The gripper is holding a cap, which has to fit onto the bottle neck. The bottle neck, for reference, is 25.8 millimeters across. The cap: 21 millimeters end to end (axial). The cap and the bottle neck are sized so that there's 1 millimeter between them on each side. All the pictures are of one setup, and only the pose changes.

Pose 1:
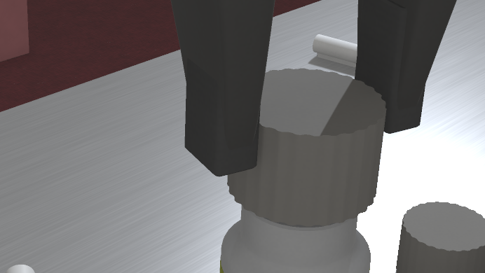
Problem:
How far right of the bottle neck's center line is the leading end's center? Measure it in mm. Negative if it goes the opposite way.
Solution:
0
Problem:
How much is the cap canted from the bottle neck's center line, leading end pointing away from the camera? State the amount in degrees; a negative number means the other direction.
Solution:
0
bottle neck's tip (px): (301, 196)

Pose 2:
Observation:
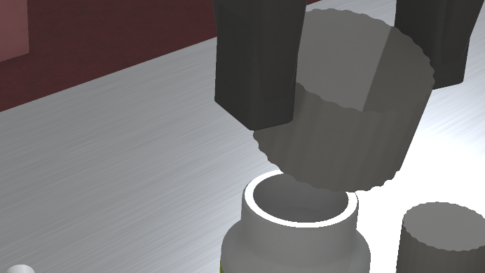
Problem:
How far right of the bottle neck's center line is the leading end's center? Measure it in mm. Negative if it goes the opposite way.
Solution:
5
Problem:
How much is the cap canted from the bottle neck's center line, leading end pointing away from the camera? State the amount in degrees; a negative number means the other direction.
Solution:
13
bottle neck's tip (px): (301, 196)

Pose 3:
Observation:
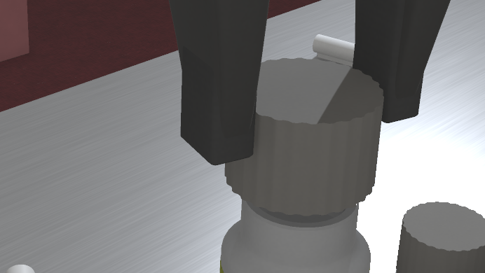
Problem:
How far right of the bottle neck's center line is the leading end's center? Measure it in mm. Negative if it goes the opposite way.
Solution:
-1
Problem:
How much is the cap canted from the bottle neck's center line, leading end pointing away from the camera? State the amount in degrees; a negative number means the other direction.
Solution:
0
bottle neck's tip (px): (301, 196)

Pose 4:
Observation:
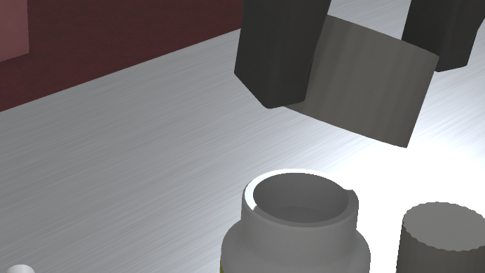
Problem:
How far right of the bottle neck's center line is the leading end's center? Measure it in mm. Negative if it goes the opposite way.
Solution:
6
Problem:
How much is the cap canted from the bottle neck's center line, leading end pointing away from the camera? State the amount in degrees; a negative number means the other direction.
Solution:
-24
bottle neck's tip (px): (301, 196)

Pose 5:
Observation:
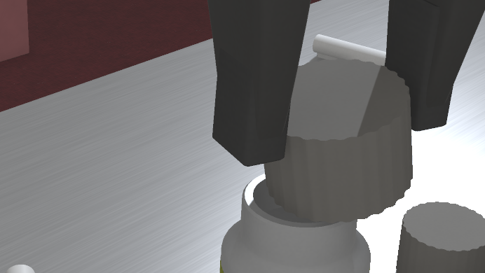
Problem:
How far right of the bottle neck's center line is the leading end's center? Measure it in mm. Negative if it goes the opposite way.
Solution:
8
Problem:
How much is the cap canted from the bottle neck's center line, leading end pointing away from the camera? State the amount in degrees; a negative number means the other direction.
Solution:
7
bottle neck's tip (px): (301, 196)

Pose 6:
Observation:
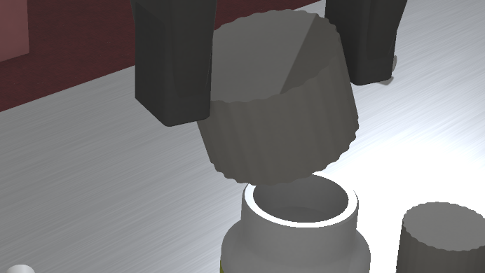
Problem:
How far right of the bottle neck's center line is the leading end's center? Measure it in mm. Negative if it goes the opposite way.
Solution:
-5
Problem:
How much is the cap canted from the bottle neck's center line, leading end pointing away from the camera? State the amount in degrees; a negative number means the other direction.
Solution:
11
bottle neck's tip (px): (301, 196)

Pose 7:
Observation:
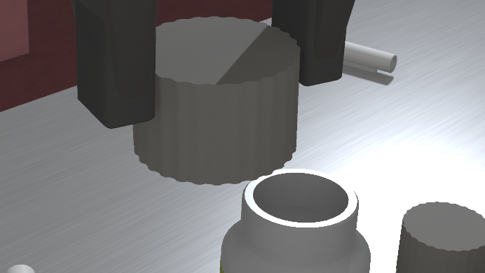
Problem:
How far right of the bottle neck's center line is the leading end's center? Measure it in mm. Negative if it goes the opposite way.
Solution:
-19
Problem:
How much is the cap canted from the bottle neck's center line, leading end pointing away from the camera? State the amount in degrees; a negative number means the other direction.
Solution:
1
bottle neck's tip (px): (301, 196)

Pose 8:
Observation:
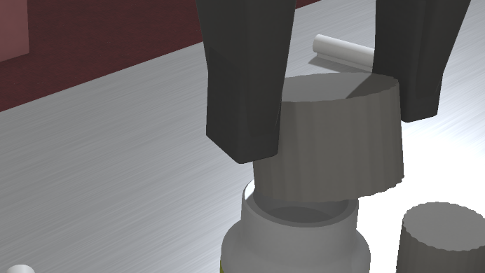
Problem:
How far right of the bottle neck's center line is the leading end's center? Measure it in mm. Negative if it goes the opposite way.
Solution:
6
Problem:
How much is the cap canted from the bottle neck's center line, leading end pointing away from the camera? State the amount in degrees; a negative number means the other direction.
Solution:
-14
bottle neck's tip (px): (301, 196)
